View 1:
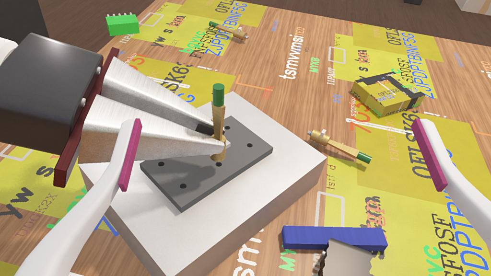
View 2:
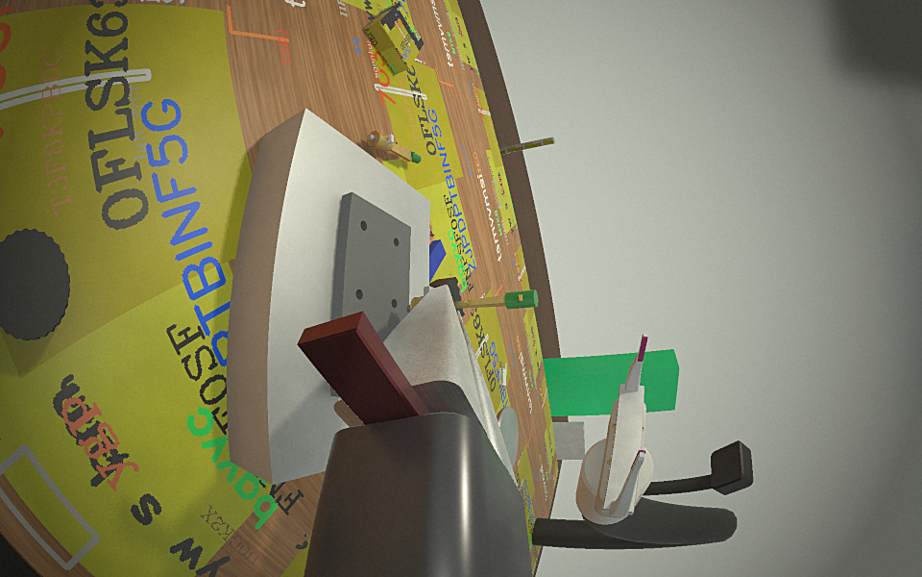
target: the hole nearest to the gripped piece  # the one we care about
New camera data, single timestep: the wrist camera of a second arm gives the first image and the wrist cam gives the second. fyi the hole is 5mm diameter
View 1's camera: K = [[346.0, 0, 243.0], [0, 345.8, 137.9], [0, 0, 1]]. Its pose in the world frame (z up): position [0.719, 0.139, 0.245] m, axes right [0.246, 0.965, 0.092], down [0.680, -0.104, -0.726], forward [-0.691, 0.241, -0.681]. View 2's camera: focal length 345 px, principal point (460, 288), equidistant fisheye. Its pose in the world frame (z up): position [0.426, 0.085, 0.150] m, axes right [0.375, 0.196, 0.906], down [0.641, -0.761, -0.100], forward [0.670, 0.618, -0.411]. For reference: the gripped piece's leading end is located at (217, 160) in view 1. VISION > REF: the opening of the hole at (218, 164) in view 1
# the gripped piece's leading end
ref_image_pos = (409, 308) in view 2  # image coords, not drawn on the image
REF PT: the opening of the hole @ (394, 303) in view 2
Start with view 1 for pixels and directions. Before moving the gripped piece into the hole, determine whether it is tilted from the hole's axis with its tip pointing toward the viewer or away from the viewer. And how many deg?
Toward, 1.0°
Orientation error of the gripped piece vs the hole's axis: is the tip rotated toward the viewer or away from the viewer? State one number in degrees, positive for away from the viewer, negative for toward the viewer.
-1.0
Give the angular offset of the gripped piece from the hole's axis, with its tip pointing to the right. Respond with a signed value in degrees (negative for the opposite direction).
2.0
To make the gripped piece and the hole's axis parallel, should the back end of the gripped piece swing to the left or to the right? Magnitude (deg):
Right, 2.0°
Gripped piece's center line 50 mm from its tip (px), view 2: (499, 301)
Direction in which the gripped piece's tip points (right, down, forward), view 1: [-0.06, 0.74, 0.67]
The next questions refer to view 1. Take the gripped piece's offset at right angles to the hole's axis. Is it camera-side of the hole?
Yes.
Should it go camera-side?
No.
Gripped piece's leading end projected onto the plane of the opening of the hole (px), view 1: (217, 167)
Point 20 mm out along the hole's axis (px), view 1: (219, 146)
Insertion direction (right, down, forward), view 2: [-0.91, 0.10, 0.41]
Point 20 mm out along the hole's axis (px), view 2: (426, 300)
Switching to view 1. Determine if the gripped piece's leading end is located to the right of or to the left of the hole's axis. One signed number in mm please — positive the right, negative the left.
-1.0
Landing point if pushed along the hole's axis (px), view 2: (396, 310)
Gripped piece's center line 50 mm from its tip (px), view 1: (218, 108)
